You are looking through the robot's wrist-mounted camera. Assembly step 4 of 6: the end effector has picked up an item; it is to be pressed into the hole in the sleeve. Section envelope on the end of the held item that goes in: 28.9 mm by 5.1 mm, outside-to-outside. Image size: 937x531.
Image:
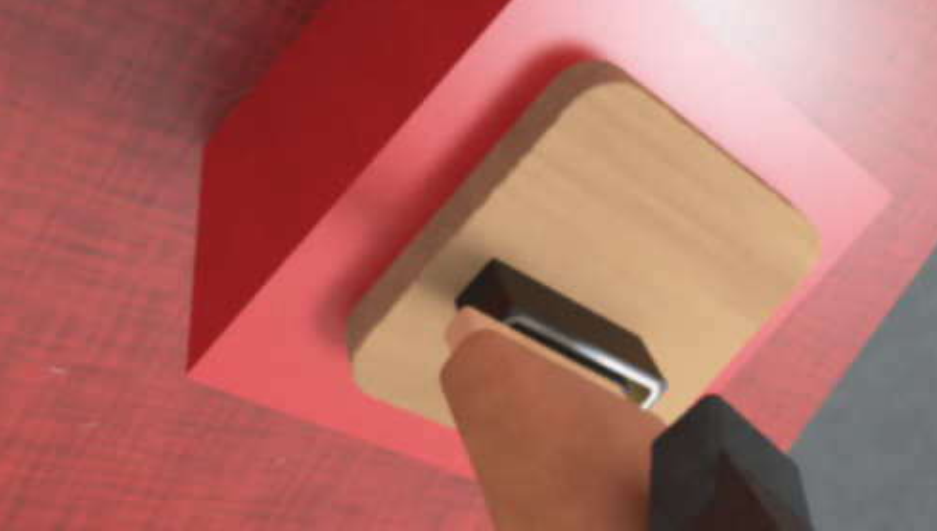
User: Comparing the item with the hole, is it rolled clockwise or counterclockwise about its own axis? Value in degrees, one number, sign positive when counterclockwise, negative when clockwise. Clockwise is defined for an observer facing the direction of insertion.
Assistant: 0
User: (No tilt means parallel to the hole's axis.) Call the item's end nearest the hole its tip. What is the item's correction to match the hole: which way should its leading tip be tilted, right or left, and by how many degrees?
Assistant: Right, 4 degrees
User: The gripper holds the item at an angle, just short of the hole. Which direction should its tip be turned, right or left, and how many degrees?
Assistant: Right, 4 degrees
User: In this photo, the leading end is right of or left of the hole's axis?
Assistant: left
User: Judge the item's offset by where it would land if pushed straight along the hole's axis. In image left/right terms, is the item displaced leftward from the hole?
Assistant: Yes
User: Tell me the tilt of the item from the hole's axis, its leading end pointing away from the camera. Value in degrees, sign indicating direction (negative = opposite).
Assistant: 7
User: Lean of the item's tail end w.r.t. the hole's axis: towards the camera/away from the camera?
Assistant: towards
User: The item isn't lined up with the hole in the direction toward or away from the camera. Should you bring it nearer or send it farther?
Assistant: Farther
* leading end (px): [536, 363]
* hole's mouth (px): [576, 371]
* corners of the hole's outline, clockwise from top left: [513, 319], [655, 390], [631, 417], [486, 349]
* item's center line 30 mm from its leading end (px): [621, 514]
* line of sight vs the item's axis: 37°
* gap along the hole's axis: 2.8 mm
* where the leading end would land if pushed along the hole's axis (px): [530, 349]
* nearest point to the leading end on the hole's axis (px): [582, 384]
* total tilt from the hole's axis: 9°
